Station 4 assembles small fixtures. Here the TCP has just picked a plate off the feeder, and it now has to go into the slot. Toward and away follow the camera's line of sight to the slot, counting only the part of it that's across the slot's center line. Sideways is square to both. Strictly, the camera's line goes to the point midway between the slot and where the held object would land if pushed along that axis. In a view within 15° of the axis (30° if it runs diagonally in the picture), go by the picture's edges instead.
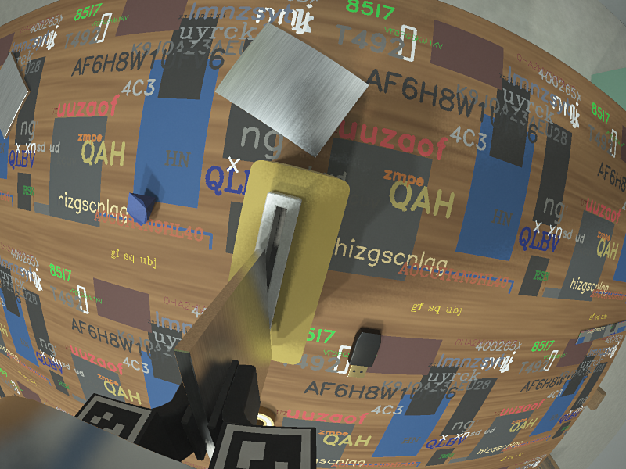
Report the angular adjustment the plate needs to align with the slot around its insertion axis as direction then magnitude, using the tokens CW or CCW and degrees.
CW 14

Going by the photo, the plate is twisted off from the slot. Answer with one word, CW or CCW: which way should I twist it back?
CW

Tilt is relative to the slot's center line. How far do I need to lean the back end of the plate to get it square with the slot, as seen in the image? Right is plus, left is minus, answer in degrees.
3°

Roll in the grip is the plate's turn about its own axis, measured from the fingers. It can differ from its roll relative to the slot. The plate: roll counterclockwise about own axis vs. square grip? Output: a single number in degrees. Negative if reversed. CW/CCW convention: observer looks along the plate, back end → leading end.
0

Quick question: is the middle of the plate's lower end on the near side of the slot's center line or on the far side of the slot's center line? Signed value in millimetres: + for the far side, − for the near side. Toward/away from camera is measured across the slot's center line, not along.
16.1

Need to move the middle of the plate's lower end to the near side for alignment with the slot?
yes
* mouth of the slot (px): [267, 269]
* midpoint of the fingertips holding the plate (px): [228, 379]
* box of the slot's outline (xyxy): [251, 206, 287, 324]
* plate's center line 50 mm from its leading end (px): [230, 384]
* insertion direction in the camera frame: [0.00, -0.23, 0.97]
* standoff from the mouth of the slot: 2.1 mm
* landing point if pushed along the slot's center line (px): [265, 305]
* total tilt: 3 degrees
